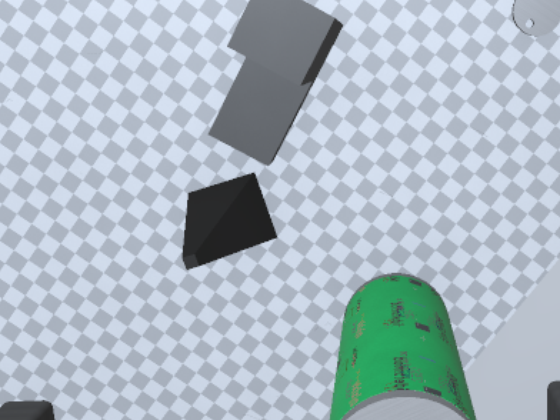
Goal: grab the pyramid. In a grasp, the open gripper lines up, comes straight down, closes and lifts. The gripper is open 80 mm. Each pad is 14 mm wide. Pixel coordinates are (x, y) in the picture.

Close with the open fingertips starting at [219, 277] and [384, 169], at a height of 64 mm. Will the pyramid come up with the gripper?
No
